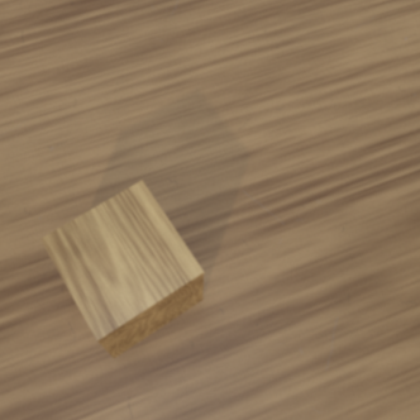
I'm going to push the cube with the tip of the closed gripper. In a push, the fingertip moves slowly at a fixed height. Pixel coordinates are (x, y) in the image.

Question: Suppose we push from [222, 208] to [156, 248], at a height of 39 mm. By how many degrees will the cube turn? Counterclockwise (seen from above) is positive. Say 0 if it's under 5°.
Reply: 0

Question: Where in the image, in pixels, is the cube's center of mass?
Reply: [127, 271]
